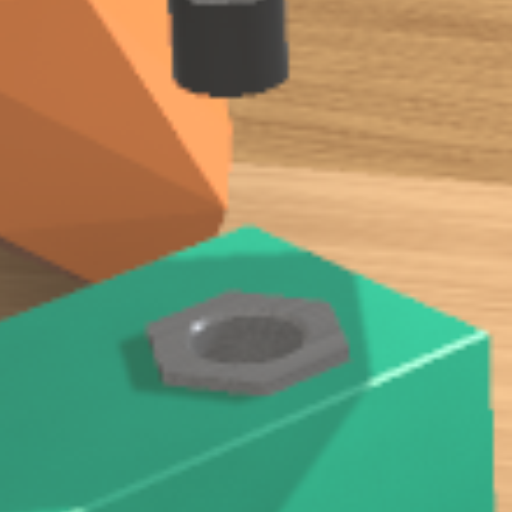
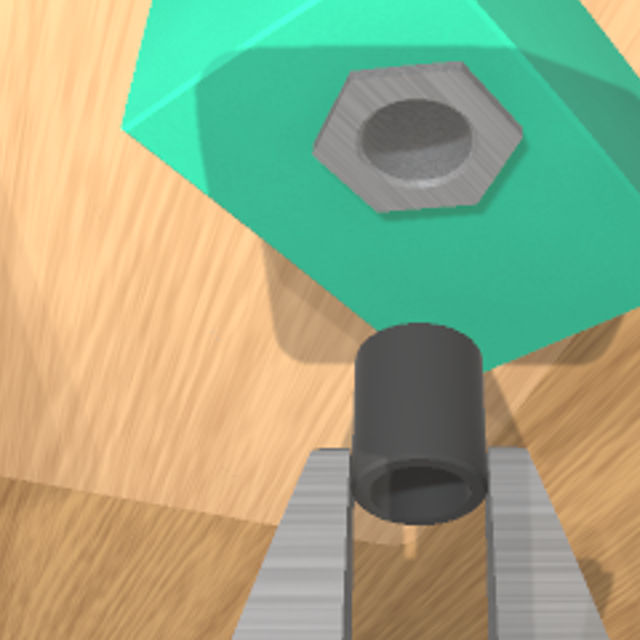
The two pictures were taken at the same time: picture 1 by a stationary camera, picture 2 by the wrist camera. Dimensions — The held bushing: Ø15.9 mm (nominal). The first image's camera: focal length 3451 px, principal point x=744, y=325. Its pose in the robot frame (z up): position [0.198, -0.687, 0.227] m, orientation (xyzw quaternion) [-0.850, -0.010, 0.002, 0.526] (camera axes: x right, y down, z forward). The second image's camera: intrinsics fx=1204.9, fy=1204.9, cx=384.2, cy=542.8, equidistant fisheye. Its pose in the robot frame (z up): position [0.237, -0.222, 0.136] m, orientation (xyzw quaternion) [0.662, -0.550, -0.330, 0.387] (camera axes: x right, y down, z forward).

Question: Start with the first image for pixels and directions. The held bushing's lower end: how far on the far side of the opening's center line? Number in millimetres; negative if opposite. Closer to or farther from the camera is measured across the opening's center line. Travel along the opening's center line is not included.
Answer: 0.0
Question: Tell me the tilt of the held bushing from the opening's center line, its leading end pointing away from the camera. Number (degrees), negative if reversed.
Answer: 0
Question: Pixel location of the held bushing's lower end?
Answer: x=231, y=75
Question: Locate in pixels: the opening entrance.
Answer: x=247, y=335
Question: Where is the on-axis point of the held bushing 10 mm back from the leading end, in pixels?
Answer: x=227, y=7
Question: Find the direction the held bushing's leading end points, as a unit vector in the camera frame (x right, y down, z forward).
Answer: [-0.01, 0.89, 0.45]
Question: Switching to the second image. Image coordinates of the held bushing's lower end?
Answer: x=418, y=362
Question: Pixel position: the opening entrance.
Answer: x=416, y=144
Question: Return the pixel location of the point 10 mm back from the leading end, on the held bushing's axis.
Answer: x=419, y=429
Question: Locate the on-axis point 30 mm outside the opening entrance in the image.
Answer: x=418, y=300
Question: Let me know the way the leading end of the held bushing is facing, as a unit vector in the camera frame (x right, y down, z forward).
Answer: [0.01, -0.88, 0.48]
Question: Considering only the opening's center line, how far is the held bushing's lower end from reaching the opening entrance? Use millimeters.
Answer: 40.2 mm
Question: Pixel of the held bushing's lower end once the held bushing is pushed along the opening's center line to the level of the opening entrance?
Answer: x=416, y=144
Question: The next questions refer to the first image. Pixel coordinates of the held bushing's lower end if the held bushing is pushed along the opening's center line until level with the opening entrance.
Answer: x=247, y=335
